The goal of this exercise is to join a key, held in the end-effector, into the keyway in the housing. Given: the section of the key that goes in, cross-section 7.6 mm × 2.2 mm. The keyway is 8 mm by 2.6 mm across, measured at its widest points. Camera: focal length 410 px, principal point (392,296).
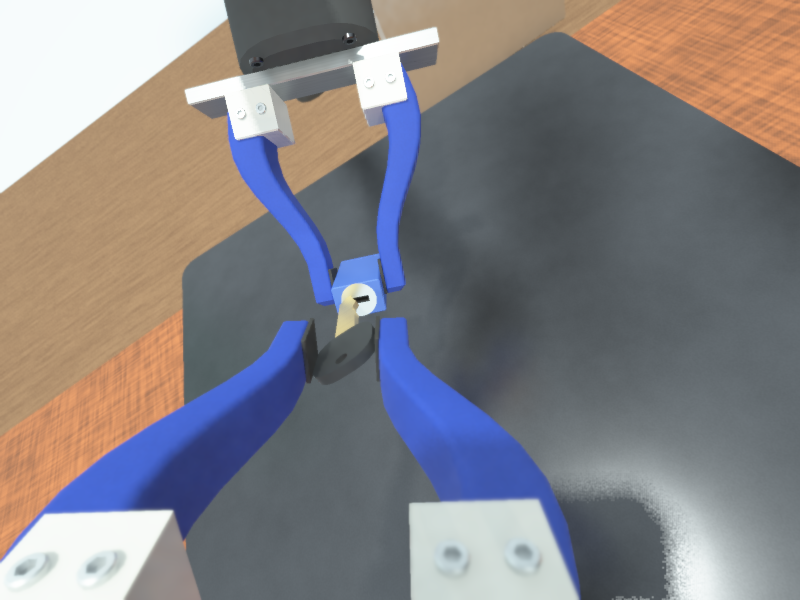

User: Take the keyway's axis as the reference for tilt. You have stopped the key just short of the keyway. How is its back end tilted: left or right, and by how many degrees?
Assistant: Right, 3°

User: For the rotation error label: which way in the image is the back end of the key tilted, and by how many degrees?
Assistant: Right, 3°

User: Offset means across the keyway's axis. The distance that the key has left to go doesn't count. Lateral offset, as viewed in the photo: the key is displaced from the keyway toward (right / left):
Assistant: Left

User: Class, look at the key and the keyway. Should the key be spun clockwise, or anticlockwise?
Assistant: clockwise

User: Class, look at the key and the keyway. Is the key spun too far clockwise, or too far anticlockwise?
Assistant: anticlockwise

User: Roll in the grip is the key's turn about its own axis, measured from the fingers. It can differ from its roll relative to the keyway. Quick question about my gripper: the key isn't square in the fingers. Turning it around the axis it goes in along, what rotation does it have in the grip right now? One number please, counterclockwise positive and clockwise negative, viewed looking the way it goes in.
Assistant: 32°
